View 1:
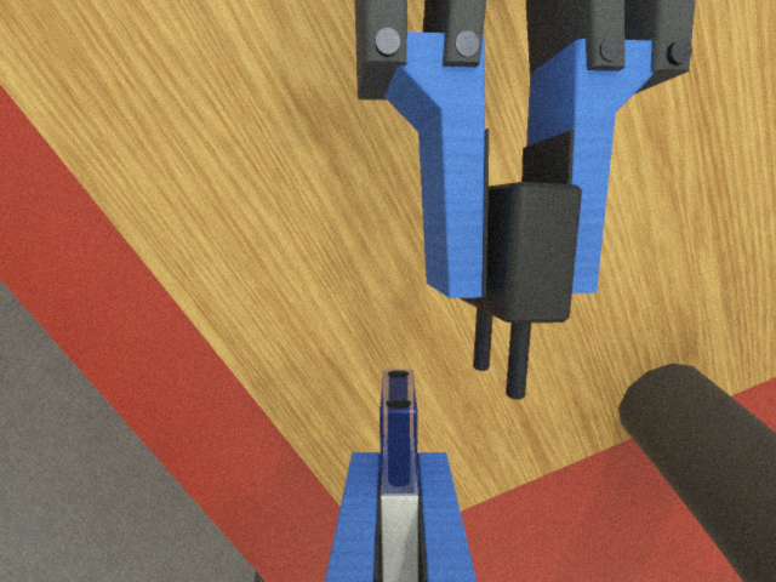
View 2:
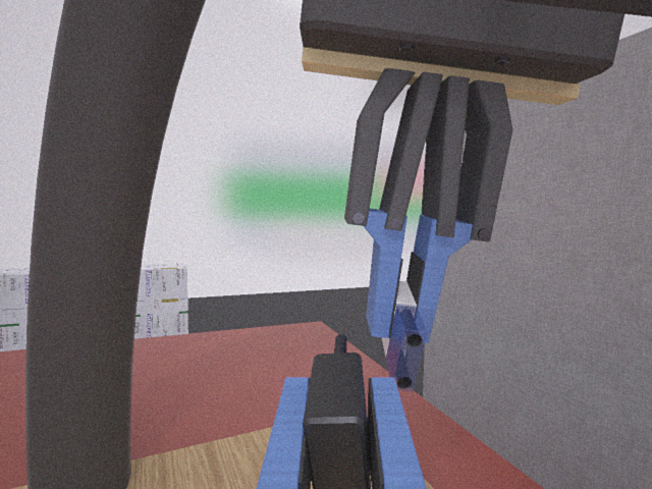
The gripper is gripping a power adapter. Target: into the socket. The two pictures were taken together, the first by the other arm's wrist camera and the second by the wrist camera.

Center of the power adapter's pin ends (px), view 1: [496, 381]
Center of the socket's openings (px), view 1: [398, 387]
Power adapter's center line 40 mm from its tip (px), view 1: [508, 218]
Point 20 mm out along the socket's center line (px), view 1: [397, 306]
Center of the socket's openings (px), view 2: [409, 362]
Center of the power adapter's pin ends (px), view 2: [343, 360]
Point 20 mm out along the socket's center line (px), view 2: [420, 401]
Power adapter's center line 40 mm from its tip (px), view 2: [339, 450]
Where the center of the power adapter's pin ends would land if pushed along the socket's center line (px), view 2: [343, 360]
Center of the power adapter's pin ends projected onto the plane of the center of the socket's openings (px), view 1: [496, 382]
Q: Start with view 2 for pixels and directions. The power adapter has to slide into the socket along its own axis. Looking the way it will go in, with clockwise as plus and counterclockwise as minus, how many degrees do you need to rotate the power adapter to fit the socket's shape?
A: +13°
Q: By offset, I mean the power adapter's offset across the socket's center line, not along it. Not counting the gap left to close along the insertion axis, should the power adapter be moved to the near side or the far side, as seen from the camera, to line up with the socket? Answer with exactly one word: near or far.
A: far
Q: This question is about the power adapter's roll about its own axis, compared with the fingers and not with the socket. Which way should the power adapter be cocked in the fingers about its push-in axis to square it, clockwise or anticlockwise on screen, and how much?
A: clockwise, 5°
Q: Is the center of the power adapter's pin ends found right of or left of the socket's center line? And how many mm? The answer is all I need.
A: Left, 24 mm
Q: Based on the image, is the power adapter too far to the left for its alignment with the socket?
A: Yes
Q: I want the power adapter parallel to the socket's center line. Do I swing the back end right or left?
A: Right
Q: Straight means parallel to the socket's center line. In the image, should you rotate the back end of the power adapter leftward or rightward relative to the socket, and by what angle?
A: Rightward, 3°
